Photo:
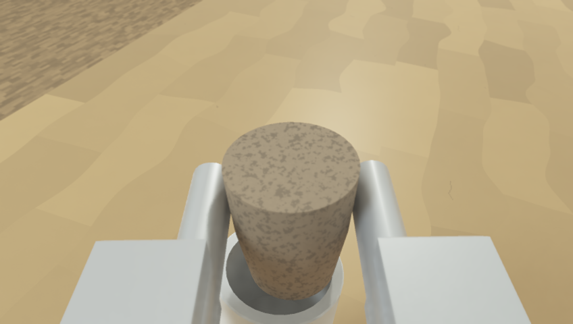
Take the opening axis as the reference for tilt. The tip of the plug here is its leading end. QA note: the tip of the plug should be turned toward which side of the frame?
Left
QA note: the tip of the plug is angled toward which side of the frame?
Right
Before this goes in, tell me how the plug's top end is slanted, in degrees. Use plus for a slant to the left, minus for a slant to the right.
+5.1°
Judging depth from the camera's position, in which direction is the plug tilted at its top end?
Toward the camera's position
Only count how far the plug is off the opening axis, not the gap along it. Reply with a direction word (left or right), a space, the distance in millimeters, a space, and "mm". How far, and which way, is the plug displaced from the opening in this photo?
right 3.1 mm
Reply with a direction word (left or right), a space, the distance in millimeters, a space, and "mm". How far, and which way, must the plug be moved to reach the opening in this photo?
left 3.1 mm
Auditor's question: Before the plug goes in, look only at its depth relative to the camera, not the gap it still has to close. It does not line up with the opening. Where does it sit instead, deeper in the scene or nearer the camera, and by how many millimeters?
Deeper in the scene, 1.0 mm
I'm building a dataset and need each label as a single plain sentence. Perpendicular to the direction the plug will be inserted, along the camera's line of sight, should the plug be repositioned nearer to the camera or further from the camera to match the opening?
It should be repositioned nearer to the camera.
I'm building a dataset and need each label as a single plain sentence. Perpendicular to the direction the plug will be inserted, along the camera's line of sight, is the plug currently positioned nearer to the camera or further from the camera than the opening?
It is positioned further from the camera.
